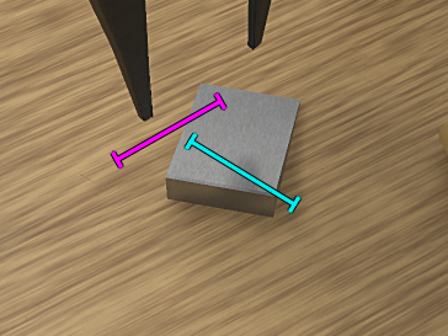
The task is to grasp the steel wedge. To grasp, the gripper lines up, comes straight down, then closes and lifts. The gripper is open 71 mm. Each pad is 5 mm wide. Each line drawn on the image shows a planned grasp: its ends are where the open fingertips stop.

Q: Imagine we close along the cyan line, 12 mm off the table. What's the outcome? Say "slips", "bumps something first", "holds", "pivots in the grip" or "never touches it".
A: bumps something first
